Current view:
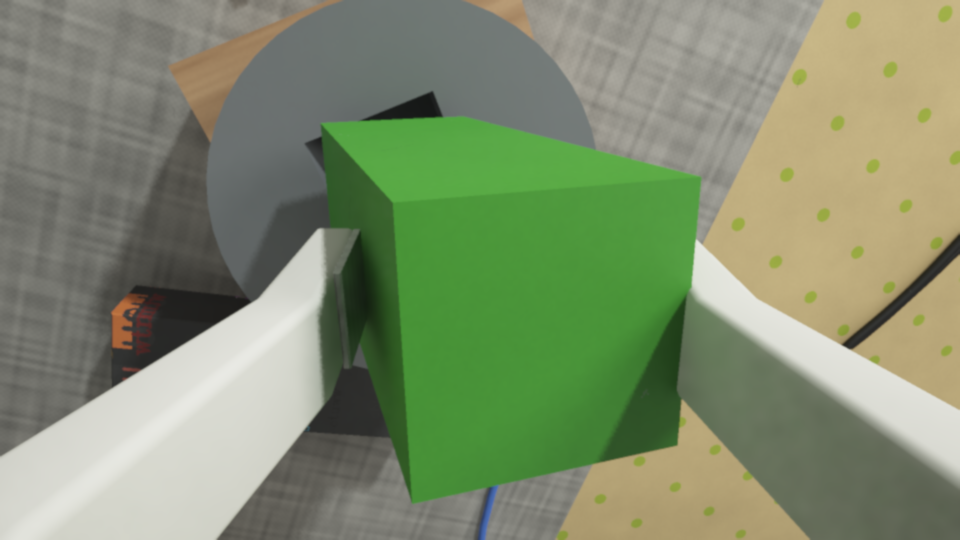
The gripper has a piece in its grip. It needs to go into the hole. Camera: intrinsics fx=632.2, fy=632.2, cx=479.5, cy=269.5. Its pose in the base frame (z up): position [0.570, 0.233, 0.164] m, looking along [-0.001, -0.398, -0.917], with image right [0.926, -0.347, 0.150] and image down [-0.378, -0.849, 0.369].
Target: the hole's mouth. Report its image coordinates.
(396, 180)
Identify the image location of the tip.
(398, 190)
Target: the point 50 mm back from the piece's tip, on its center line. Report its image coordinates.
(452, 242)
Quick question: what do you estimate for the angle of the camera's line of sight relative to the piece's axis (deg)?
15 degrees
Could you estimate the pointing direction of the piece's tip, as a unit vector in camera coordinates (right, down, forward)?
[-0.30, -0.29, 0.91]
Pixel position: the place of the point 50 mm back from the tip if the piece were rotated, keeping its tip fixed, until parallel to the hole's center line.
(407, 265)
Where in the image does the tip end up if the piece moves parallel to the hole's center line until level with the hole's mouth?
(397, 180)
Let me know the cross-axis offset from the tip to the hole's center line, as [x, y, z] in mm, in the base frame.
[-0.2, 0.1, 0.0]
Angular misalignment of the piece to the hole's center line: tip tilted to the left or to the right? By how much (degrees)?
left, 9 degrees
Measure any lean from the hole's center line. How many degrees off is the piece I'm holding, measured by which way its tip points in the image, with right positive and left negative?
-9°
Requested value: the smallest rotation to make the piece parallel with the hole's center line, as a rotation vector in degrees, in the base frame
[1, -10, 0]
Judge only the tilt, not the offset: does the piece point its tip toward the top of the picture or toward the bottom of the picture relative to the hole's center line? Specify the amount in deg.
down, 4 degrees
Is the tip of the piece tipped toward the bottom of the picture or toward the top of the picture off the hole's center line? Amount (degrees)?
down, 4 degrees
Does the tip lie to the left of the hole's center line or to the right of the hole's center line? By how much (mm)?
right, 0.2 mm
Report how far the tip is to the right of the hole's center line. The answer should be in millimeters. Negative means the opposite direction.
0.2
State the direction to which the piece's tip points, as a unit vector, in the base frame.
[-0.17, -0.01, -0.99]
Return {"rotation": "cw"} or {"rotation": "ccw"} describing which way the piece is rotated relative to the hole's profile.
{"rotation": "cw"}
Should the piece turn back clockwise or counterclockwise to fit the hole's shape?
counterclockwise
